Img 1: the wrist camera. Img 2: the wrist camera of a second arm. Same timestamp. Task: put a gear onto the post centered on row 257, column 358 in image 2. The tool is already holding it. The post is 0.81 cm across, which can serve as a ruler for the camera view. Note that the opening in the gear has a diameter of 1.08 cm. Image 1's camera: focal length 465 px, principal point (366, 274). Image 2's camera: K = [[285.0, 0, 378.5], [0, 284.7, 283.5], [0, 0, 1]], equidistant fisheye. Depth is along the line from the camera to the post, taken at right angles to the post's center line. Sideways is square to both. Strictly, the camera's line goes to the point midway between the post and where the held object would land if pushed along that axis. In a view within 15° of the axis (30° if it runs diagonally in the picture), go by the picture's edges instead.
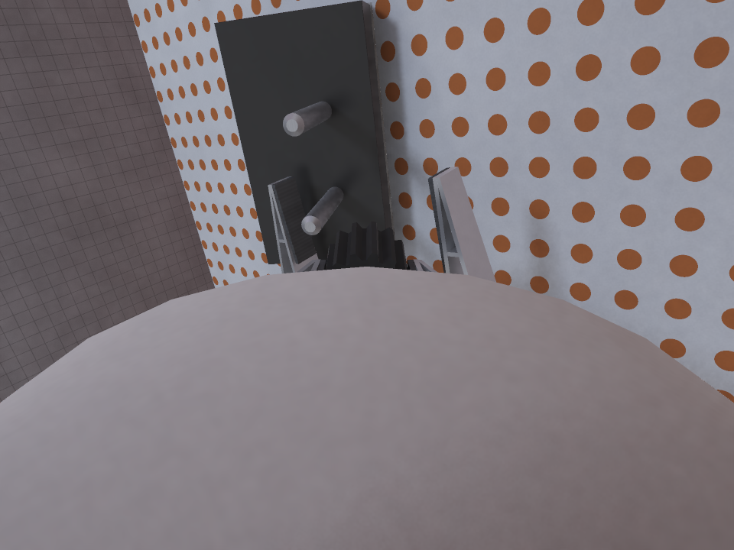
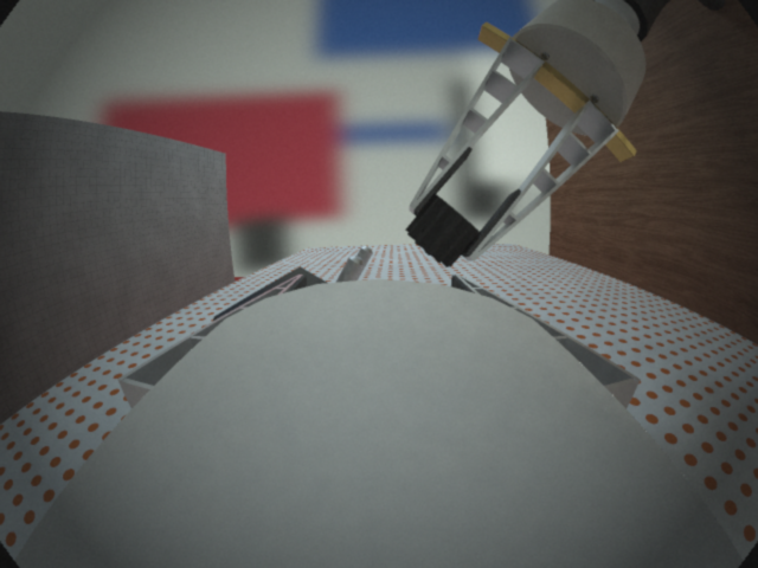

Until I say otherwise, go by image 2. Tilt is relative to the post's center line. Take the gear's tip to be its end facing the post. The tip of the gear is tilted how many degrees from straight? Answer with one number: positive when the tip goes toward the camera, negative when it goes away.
-8°

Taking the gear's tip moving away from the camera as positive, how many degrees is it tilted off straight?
8°

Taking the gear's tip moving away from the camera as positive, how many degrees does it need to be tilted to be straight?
-8°

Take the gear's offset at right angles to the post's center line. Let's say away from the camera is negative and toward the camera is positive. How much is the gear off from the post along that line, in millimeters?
+3.6 mm

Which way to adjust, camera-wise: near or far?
Far.

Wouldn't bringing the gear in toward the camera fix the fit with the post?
No

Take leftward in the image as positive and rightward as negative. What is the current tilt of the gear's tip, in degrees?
8°

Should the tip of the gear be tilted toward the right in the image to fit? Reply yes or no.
yes

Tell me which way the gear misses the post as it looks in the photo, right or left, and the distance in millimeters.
Right, 25.6 millimeters

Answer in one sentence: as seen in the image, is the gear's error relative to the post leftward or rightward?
Its error is rightward.

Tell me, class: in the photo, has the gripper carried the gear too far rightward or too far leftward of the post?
It has carried it too far rightward.
